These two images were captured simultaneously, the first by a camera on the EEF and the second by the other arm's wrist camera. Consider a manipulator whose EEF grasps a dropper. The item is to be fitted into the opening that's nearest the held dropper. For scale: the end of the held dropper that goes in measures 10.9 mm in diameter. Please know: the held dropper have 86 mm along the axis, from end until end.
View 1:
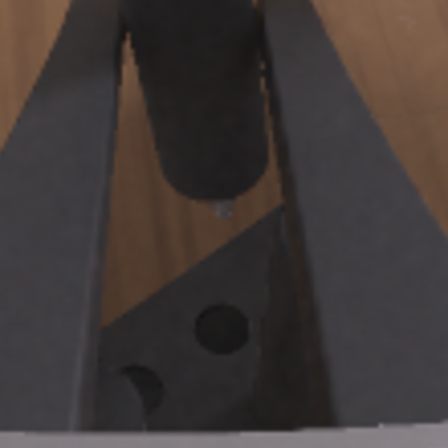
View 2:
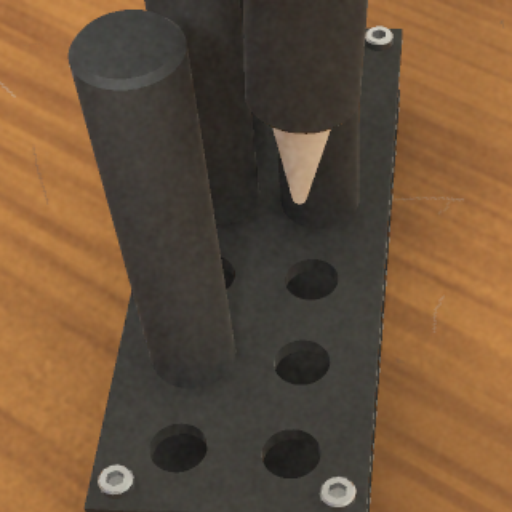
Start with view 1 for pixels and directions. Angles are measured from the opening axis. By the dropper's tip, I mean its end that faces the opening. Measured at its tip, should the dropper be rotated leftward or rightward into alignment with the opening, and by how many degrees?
Leftward, 6°
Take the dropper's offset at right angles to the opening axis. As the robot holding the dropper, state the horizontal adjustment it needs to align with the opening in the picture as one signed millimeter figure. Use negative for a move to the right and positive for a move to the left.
-1 mm
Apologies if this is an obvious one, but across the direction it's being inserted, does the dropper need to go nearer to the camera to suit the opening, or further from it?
nearer
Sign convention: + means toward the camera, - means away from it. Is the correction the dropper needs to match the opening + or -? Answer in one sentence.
The correction is +.
